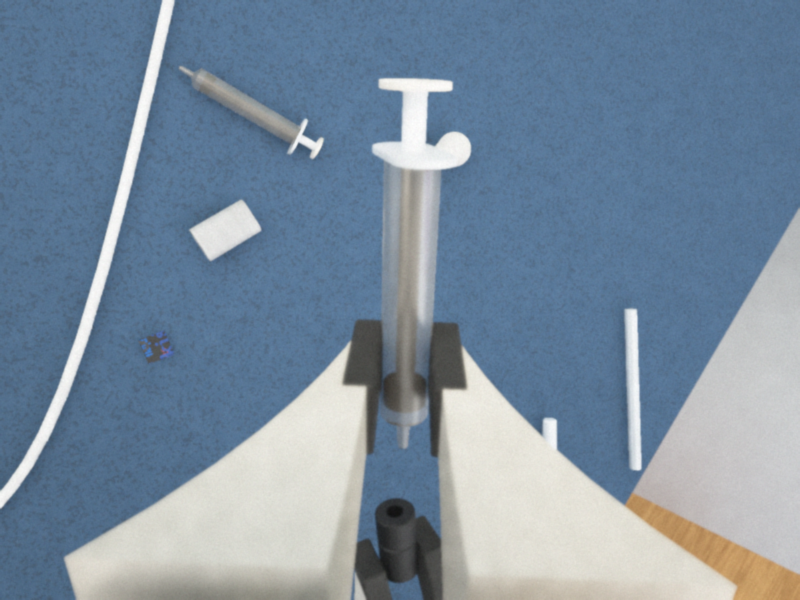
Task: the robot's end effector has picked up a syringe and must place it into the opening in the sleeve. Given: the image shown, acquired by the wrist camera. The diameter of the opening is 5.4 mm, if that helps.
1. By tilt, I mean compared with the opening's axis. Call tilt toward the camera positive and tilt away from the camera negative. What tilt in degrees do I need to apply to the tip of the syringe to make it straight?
+2°
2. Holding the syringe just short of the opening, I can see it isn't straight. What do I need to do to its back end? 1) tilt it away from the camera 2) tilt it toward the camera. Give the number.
1
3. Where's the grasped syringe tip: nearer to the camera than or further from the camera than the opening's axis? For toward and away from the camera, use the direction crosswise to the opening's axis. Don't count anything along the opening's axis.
Nearer
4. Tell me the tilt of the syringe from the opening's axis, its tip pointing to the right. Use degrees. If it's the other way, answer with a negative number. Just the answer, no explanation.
-5
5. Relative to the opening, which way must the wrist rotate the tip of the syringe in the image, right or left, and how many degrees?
Right, 5 degrees
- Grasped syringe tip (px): (402, 445)
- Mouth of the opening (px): (394, 511)
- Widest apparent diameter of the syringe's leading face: 10 px
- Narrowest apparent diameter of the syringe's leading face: 7 px
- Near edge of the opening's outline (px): (395, 517)
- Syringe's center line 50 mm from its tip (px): (408, 286)
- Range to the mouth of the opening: 18.6 cm
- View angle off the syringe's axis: 51°
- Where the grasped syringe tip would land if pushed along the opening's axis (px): (408, 513)
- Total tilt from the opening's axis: 6°
